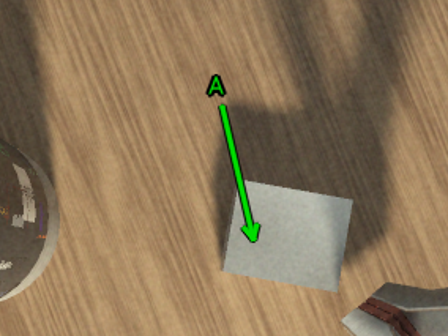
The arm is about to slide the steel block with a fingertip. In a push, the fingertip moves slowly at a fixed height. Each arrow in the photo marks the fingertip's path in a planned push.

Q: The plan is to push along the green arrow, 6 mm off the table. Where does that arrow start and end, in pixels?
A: From (222, 106) to (253, 239)

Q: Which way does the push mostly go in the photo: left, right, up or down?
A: down

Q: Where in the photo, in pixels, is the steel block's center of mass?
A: (282, 237)

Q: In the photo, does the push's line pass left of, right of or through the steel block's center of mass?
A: Left of it

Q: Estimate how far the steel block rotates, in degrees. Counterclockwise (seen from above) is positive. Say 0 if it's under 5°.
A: 47
